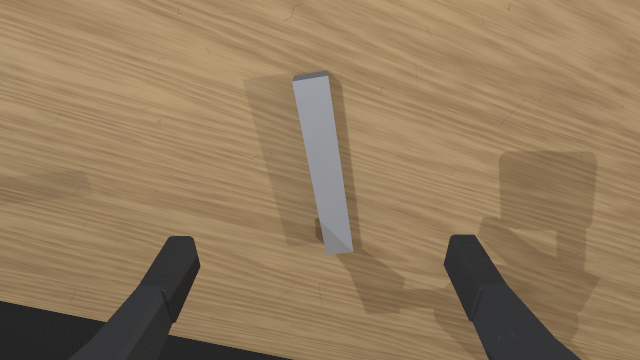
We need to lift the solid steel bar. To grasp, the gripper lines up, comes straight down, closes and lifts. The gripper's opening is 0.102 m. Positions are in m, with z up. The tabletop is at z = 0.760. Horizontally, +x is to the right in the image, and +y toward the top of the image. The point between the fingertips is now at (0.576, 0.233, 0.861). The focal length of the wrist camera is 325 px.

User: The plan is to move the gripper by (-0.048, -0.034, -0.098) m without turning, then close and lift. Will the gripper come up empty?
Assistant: Yes

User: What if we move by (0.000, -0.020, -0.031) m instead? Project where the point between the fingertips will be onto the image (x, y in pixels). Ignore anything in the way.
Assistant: (321, 240)

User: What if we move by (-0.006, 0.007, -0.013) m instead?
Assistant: (308, 218)
